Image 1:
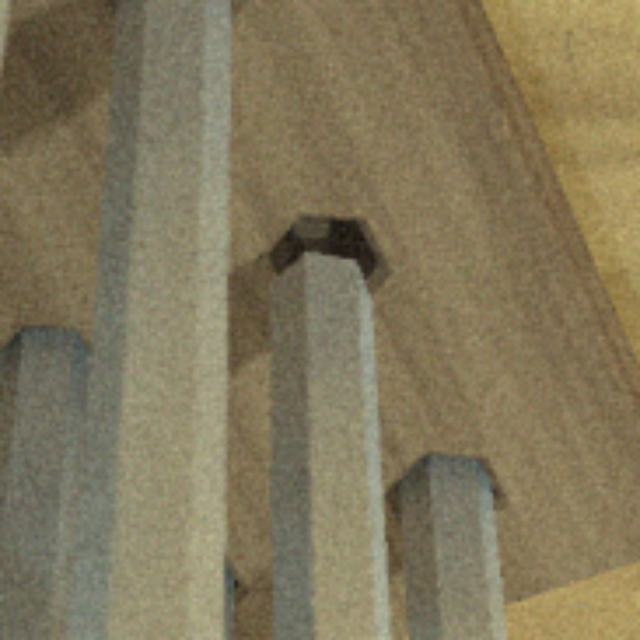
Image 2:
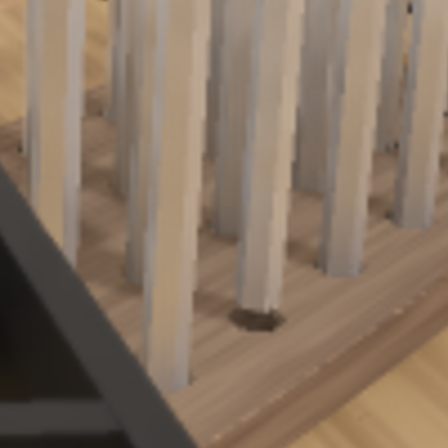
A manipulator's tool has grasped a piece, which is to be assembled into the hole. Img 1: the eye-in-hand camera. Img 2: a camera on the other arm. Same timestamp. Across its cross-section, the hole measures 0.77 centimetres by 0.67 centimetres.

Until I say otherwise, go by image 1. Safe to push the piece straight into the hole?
Not yet. Roll the piece 6 degrees anticlockwise, as seen from its tail end. Then push it straight in.
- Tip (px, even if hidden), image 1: (320, 289)
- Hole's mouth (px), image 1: (323, 267)
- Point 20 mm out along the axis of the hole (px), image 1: (329, 456)
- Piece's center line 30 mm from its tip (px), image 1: (330, 595)
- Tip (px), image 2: (256, 303)
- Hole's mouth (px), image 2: (256, 317)
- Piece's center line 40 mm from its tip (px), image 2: (276, 53)
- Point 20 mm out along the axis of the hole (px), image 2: (266, 197)
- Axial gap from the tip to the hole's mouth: 2.4 mm
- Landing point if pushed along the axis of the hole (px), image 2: (255, 317)
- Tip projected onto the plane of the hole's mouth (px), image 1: (320, 268)
